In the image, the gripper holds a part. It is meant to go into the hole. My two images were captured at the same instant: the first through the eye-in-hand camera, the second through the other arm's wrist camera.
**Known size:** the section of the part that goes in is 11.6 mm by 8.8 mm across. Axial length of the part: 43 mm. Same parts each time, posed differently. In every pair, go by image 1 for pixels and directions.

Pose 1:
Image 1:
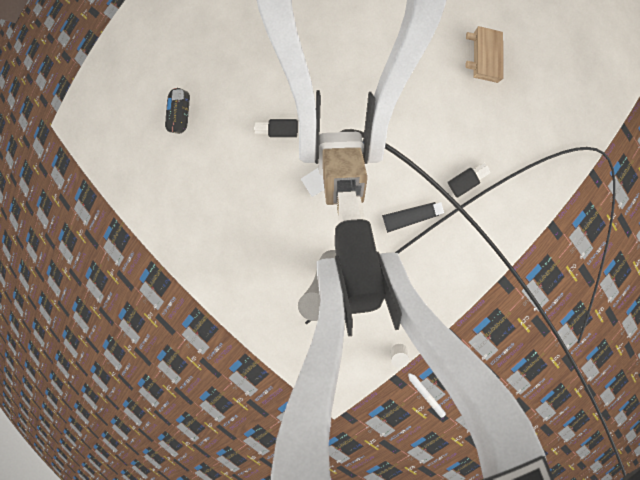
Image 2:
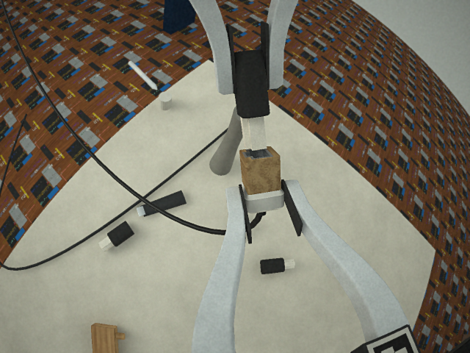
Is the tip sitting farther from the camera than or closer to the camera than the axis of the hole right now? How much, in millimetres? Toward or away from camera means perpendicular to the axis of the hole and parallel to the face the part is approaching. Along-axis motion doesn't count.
4 mm farther

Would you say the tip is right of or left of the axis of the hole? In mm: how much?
1 mm left

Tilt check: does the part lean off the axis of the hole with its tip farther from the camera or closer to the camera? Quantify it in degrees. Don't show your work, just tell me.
1.6 degrees closer

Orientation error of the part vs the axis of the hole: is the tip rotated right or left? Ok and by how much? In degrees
1.7 degrees left

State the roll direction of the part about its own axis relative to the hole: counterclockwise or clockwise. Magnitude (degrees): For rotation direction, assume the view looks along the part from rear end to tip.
0.0 degrees

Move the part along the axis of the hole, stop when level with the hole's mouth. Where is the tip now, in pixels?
(345,197)

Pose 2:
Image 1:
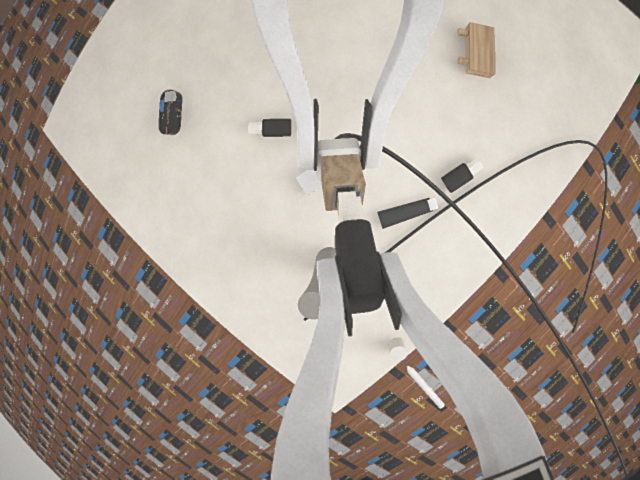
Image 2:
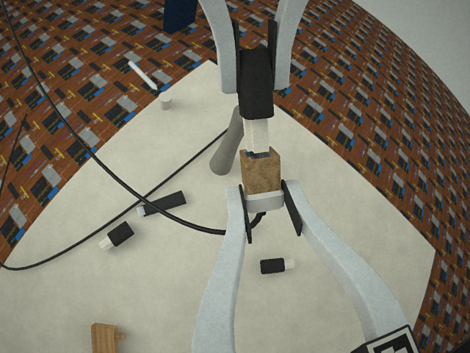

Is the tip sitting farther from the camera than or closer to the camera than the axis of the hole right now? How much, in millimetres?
0 mm

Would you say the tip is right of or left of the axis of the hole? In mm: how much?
0 mm

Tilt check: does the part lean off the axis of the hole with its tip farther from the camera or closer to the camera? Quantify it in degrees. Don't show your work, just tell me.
0.0 degrees

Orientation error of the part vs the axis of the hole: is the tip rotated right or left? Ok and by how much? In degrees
0.0 degrees

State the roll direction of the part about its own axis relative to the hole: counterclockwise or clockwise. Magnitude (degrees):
0.0 degrees

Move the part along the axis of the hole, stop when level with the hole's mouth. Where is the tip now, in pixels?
(344,197)

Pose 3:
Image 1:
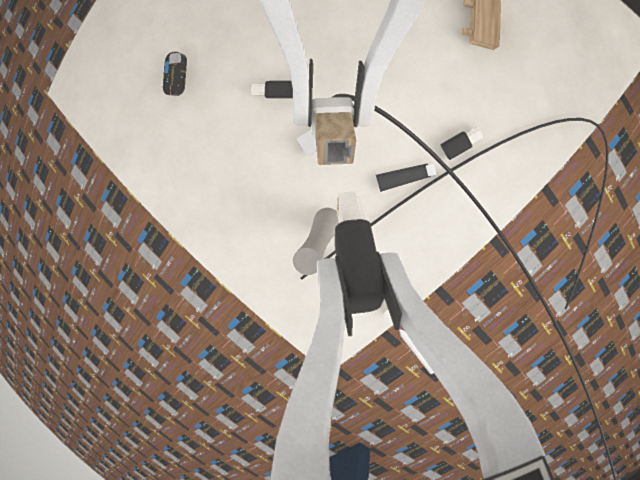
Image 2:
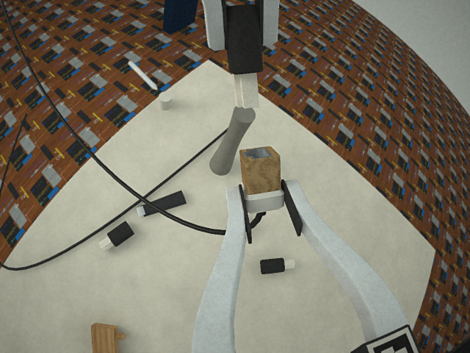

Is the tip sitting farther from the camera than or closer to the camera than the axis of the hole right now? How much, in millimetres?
5 mm farther

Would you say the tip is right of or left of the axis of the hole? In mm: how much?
1 mm right

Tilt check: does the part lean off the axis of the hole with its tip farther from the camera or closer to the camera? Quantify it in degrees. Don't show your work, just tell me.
5.7 degrees farther

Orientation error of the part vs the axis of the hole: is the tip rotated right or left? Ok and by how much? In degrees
2.8 degrees left

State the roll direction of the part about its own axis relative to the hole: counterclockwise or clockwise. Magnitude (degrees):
0.0 degrees

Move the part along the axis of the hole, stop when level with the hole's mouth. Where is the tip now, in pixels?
(340,159)
